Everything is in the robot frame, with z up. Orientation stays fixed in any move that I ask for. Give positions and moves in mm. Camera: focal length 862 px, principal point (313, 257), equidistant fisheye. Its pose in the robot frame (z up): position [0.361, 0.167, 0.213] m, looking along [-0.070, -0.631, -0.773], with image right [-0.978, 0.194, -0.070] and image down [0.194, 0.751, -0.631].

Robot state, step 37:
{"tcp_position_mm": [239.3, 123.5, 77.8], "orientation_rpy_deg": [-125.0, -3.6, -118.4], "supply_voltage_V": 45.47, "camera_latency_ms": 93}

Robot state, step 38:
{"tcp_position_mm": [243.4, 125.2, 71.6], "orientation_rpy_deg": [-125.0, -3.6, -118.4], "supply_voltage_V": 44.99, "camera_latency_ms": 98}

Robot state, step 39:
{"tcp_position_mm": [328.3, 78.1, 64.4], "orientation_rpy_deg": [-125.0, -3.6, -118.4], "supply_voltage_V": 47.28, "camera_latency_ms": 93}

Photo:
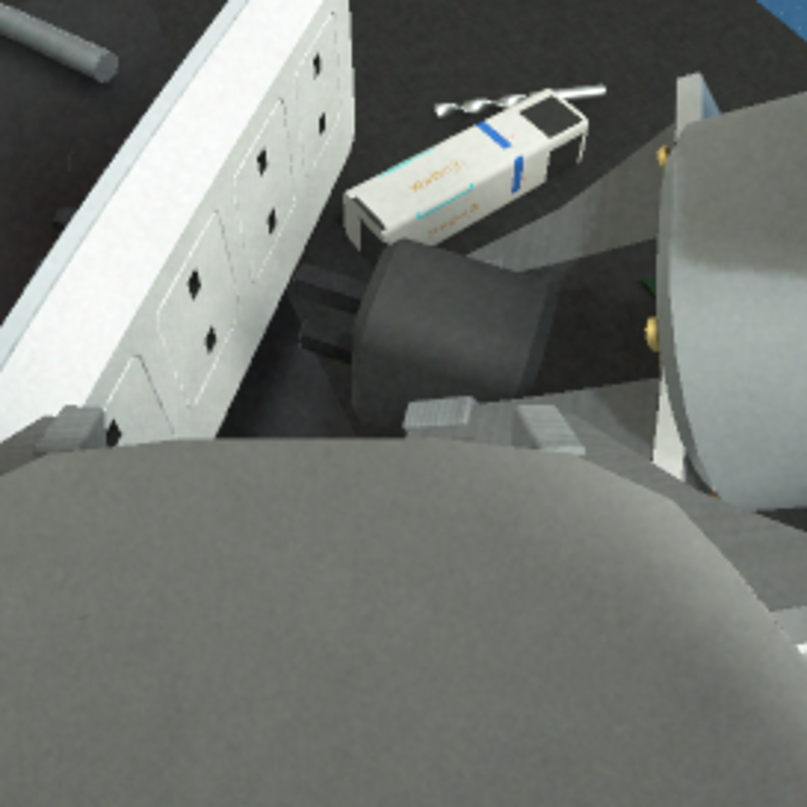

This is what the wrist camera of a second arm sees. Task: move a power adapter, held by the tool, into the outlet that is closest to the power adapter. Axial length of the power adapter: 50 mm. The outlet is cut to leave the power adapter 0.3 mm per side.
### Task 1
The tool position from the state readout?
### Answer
[328.3, 78.1, 64.4]

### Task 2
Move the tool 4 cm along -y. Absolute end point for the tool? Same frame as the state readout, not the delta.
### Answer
[328.3, 38.1, 64.4]
